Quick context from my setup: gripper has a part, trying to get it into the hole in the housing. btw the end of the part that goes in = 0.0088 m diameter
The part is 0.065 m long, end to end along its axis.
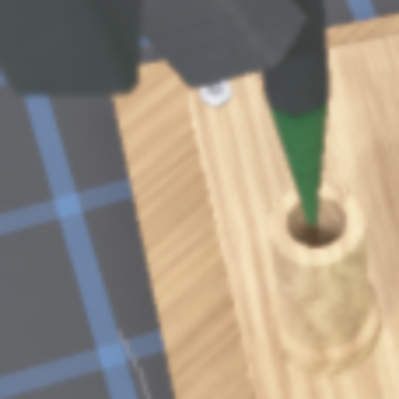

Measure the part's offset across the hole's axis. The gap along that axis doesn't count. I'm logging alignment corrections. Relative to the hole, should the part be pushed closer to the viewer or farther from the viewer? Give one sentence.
It should be pushed farther from the viewer.
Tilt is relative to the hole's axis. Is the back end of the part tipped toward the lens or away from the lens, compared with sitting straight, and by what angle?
Away from the lens, 7°
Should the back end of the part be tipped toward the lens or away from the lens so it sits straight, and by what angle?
Toward the lens, 7°
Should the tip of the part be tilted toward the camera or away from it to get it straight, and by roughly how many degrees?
Away from the camera, 7°
